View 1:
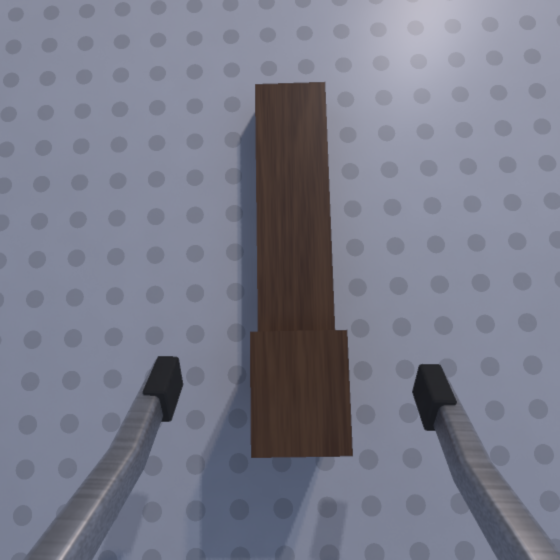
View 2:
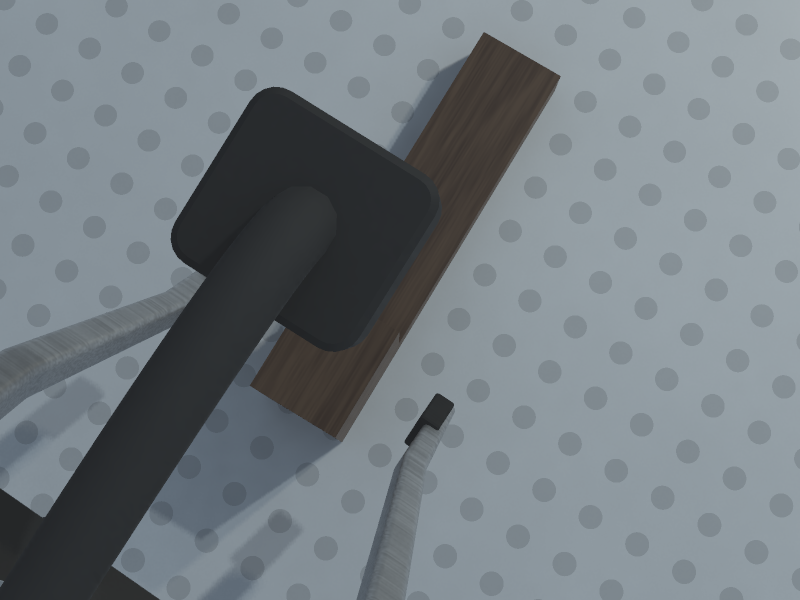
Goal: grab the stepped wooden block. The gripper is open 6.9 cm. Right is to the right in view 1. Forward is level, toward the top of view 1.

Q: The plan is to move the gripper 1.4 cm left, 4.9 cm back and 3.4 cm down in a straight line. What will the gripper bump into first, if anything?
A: Nothing
